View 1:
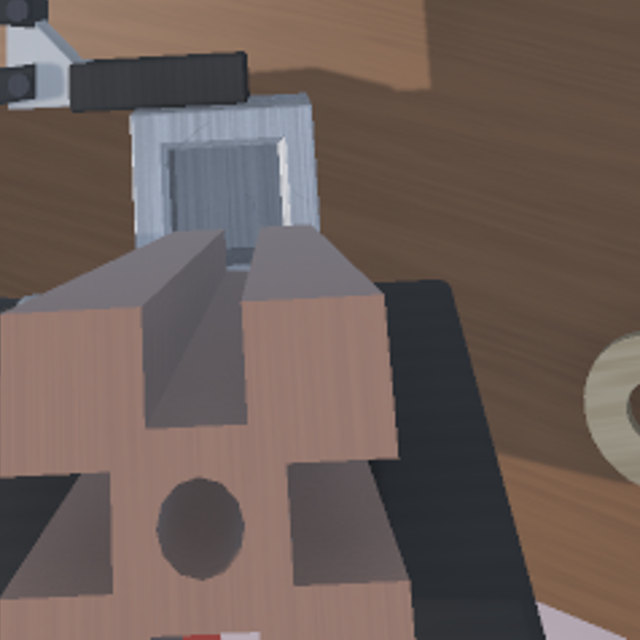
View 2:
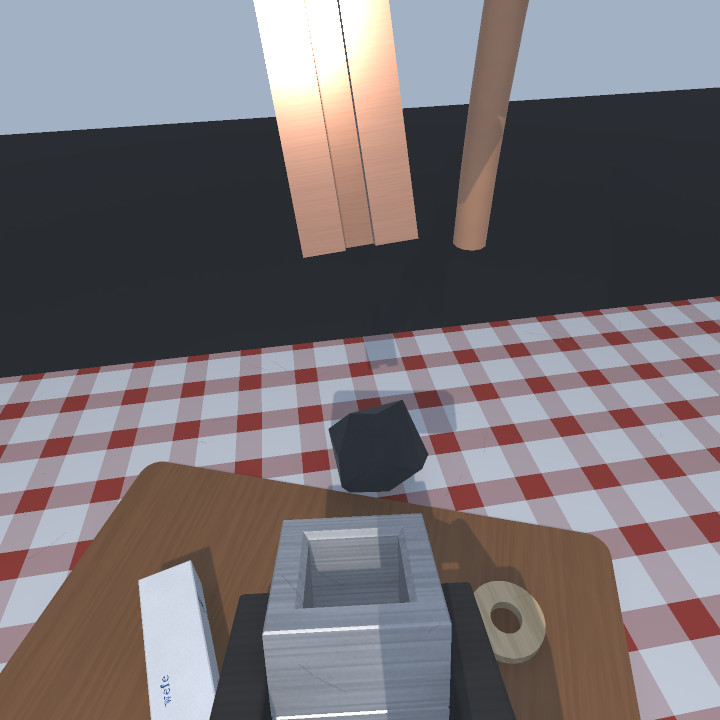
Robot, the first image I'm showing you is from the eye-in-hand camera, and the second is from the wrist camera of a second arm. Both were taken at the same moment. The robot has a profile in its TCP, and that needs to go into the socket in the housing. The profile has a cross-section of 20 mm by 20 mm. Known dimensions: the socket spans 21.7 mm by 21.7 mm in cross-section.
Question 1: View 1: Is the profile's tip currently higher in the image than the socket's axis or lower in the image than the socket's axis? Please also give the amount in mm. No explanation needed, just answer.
lower, 3.1 mm

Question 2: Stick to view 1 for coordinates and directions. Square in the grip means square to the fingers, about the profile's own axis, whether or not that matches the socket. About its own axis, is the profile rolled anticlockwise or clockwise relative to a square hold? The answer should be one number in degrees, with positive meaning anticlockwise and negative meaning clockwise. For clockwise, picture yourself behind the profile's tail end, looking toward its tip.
0

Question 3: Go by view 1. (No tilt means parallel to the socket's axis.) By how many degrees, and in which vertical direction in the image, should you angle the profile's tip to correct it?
7° up

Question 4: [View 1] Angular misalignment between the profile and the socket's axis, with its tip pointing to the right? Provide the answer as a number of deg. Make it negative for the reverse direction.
0
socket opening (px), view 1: (226, 206)
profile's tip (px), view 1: (246, 303)
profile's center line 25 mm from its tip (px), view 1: (243, 319)
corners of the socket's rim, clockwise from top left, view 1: (167, 150), (278, 144), (286, 264), (172, 270)
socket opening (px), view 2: (354, 563)
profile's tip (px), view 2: (358, 244)
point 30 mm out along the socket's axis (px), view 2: (349, 440)
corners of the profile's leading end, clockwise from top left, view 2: (309, 248), (404, 232), (418, 238), (303, 257)
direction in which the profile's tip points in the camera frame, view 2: [0.16, 0.94, 0.29]
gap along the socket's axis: 68.8 mm
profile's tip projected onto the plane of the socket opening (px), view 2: (368, 549)
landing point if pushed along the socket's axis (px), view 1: (250, 223)

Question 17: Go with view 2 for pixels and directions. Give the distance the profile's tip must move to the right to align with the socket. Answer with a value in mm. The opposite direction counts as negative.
-3.2
